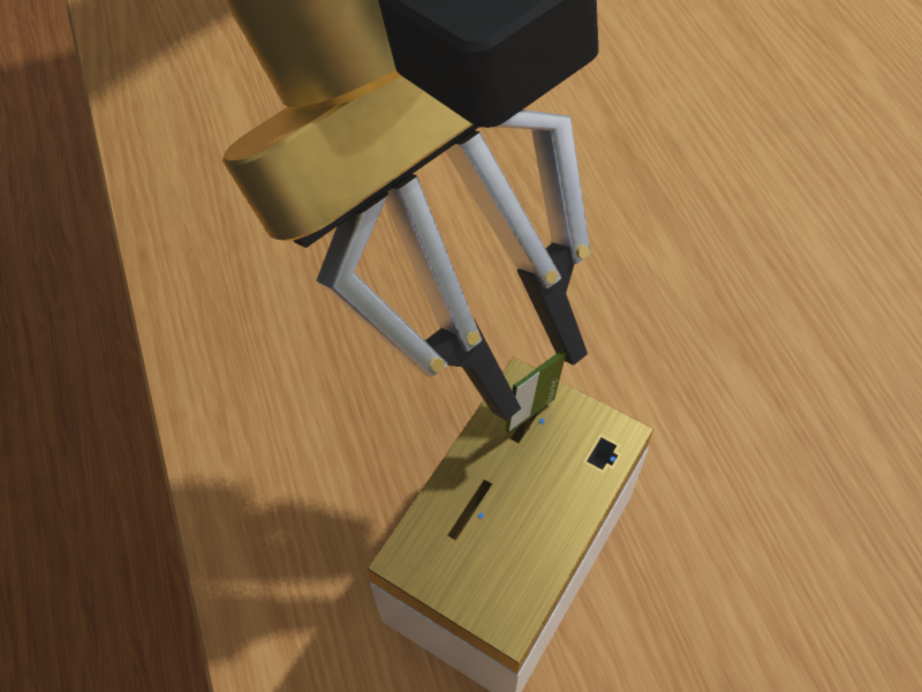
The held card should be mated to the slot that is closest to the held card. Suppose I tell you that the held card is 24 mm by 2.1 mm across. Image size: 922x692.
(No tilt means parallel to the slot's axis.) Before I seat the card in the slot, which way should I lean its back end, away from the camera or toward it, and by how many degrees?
Toward the camera, by 4 degrees.
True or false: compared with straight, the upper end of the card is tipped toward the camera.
False
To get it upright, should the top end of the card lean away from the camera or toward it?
toward
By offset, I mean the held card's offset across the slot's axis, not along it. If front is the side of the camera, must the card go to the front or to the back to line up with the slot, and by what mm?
To the back, 1.7 mm.
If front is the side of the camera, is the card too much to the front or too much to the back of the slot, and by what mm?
Too much to the front, 1.7 mm.
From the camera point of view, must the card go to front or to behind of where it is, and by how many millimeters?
To behind, 1.7 mm
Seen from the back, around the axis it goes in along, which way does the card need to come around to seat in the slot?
Counterclockwise
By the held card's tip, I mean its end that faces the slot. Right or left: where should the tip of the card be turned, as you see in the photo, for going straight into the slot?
right
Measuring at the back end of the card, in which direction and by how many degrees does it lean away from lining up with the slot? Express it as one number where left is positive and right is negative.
-3°
